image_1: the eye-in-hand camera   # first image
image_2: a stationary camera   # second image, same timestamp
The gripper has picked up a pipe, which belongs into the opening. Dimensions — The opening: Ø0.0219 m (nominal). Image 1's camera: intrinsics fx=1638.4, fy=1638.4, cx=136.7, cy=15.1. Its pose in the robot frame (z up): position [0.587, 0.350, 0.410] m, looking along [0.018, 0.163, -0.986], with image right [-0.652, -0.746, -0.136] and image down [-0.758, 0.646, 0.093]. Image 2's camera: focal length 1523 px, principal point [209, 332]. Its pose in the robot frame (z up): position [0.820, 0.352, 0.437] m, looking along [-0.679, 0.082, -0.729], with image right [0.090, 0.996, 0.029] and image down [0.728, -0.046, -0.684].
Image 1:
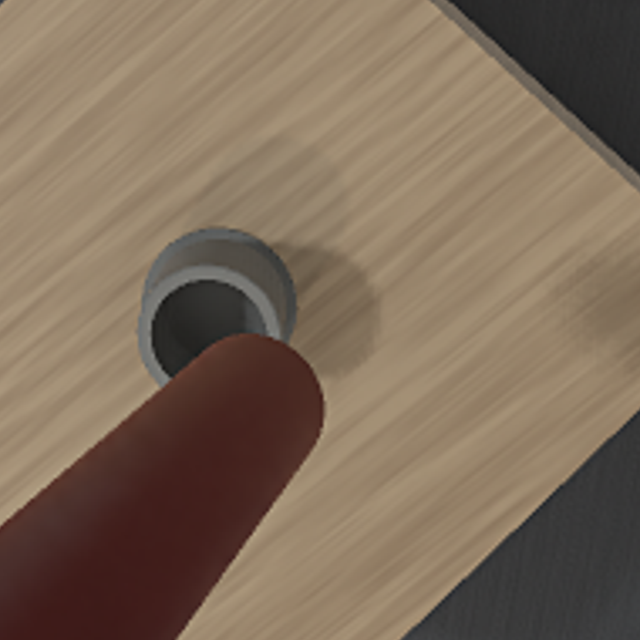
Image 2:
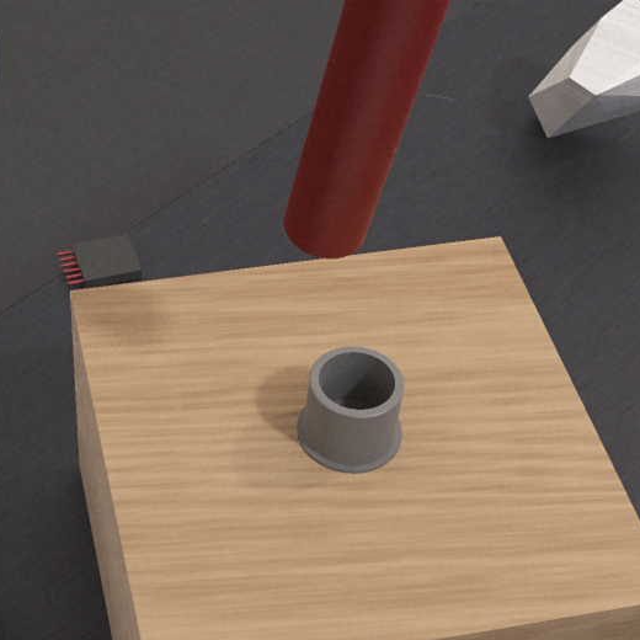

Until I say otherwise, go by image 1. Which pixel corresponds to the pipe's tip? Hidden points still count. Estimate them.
[253, 404]
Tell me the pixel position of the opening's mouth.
[208, 336]
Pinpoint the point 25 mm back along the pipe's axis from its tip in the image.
[209, 453]
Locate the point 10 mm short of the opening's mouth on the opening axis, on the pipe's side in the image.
[203, 352]
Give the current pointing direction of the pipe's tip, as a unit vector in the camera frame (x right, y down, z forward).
[0.31, -0.03, 0.95]
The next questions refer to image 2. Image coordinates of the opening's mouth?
[356, 380]
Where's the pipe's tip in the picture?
[324, 225]
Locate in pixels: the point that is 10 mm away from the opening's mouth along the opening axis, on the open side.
[360, 356]
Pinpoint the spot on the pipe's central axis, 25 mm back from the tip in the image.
[345, 162]
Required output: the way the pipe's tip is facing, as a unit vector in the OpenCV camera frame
[-0.14, 0.56, 0.82]
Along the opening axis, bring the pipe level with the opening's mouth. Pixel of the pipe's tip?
[307, 375]
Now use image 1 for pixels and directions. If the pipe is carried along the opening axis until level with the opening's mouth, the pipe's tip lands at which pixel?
[274, 301]
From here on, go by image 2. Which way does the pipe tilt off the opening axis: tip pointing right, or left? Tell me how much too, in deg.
7° left
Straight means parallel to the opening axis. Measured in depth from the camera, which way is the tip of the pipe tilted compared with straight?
Away from the camera
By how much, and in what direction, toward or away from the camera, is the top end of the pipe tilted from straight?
7° toward the camera
